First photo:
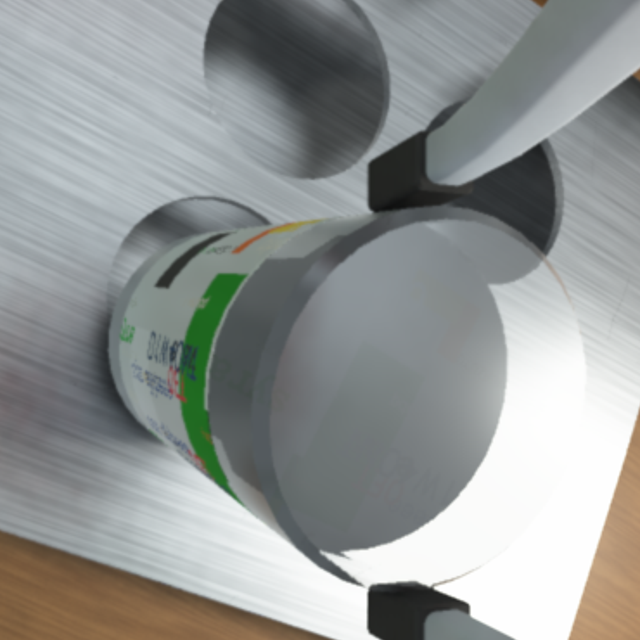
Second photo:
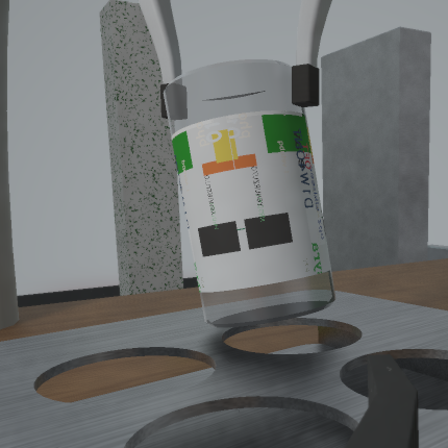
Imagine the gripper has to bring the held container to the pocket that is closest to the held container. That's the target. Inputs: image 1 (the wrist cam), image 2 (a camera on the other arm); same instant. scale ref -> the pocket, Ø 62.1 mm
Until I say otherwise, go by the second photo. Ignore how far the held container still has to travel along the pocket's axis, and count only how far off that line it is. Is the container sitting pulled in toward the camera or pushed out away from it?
Pushed out away from the camera, 8.1 mm.
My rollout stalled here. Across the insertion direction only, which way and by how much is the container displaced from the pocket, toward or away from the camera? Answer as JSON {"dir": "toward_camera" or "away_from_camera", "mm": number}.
{"dir": "away_from_camera", "mm": 8.1}
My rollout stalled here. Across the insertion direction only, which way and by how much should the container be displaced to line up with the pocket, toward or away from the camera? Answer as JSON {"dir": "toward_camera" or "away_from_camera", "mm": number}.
{"dir": "toward_camera", "mm": 8.1}
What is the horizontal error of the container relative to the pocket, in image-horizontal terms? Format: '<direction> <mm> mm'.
left 9.1 mm
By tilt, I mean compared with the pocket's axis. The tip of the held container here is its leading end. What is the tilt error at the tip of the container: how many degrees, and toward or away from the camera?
5° toward the camera
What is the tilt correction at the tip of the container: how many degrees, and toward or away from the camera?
5° away from the camera
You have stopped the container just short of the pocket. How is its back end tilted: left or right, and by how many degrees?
Left, 8°
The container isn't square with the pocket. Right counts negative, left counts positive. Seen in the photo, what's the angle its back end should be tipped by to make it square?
-8°
